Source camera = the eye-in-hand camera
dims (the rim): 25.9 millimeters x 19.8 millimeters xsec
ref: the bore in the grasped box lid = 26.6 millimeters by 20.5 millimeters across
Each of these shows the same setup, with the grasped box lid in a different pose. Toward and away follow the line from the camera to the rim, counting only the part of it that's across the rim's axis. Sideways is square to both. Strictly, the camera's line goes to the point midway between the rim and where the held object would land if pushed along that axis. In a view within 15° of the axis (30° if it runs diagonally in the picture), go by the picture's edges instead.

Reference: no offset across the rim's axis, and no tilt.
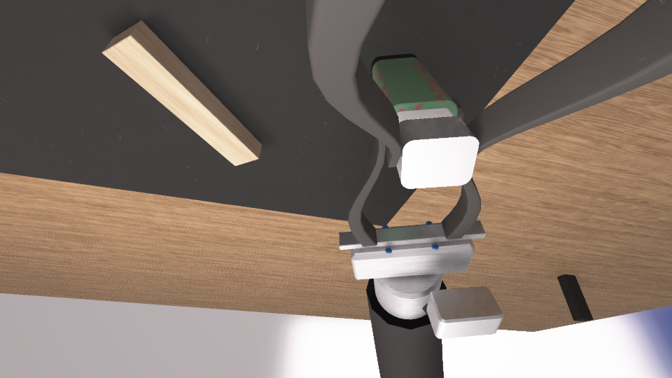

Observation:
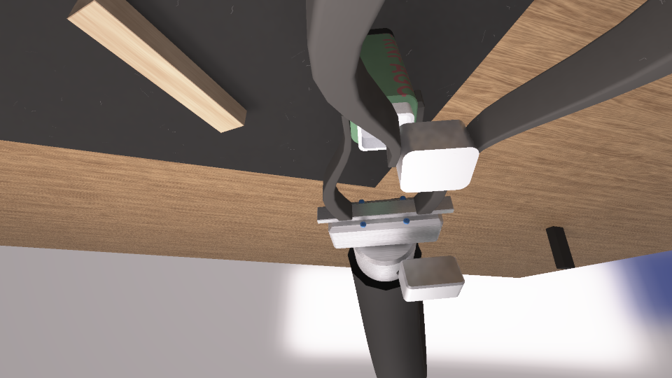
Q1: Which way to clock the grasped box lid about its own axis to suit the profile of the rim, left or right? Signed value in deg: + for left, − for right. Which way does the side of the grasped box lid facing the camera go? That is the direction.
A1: 0

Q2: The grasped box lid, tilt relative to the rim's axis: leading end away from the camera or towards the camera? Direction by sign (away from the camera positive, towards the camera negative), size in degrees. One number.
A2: 0

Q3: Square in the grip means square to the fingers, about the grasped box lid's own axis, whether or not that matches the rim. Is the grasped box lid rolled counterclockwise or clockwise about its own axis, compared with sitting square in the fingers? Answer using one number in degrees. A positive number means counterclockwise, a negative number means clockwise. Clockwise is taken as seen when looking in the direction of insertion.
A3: 0

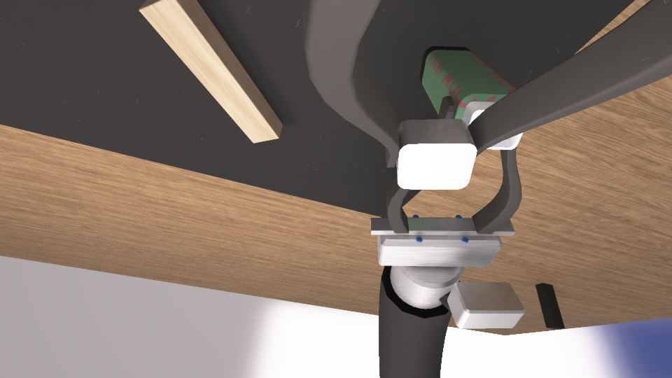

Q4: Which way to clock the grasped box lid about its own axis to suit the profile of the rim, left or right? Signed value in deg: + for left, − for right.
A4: -6

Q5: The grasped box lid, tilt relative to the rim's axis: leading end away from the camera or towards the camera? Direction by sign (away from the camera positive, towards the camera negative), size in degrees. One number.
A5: 0

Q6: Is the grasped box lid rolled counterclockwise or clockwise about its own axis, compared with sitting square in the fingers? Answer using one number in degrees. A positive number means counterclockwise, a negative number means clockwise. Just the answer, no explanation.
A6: 0
